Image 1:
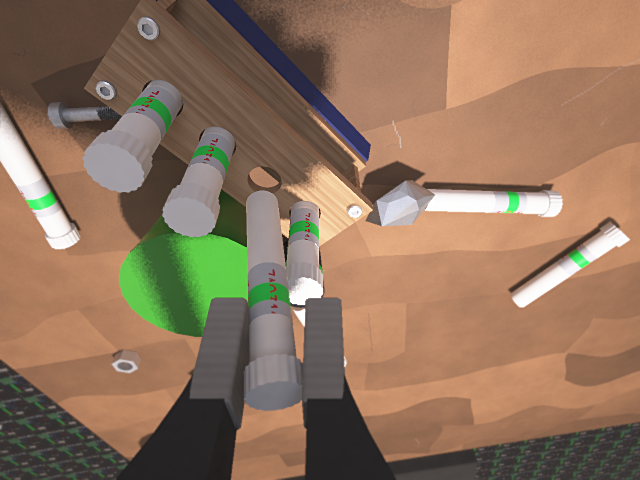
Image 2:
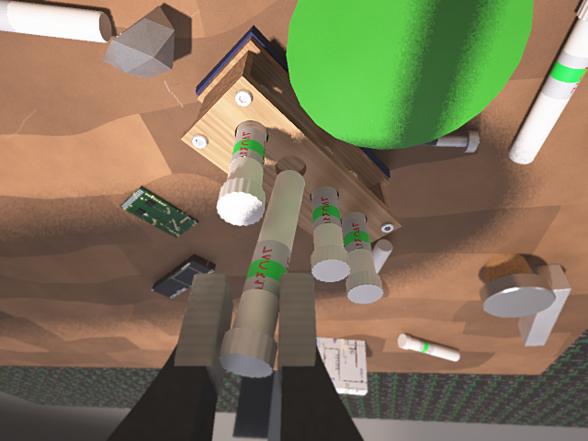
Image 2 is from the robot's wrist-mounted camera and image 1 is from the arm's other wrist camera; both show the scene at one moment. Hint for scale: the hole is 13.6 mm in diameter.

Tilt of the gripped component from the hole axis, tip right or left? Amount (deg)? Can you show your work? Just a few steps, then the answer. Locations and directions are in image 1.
Tip at x=262, y=202
50 mm back along its center line: x=269, y=307
If it were straight, that would be at x=243, y=308
The difference has a component of 25.7 px right
At about 3.5 px/mm, that's 25.7 / 3.5 = 7.3 mm
Its back end leans asin(7.3 / 50) = 8° that way, so its tip points left
So: Left, 8°

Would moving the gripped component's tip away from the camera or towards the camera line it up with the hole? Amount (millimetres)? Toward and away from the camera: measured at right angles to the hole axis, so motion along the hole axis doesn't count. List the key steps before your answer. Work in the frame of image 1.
Image 1: tip at x=262, y=202, hole at x=264, y=181
Image 2: tip at x=290, y=180, hole at x=290, y=168
Let g be the gap along the axis, d the offset away from image 1's camera, and s the offset to the right in image 1
s ≈ 0.5 mm
In image 1 it looks 7.9 mm out along the axis: 0.58 g + 0.81 d = 7.9
In image 2 it looks 4.9 mm out along the axis: 0.61 g - 0.77 d - 0.18 s = 4.9
Solving: g = 10.8 mm, d = 2.0 mm
So: Towards, 2.0 mm

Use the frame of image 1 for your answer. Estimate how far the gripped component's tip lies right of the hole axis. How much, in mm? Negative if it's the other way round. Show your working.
Tip at x=262, y=202, hole at x=264, y=181
Gap along the axis ≈ 10.8 mm
Pushed straight in, it lands at x=264, y=185
Its miss has a component of 1.2 px right
Scale that way ≈ 2.53 px/mm
Offset = 1.2 / 2.53 = 0.5 mm
So: +0.5
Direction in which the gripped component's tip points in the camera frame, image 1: [-0.15, -0.68, 0.72]
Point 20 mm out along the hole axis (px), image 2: x=290, y=199
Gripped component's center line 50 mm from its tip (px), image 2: x=265, y=281
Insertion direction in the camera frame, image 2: [0.00, -0.72, 0.69]
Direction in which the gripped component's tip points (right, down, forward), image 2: [0.15, -0.71, 0.69]
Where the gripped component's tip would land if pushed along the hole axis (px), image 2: x=290, y=164

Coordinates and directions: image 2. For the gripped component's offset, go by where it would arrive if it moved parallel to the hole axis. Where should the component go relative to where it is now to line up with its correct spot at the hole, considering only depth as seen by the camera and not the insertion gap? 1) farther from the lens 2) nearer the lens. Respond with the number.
1

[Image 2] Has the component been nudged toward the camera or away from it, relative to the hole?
Toward it
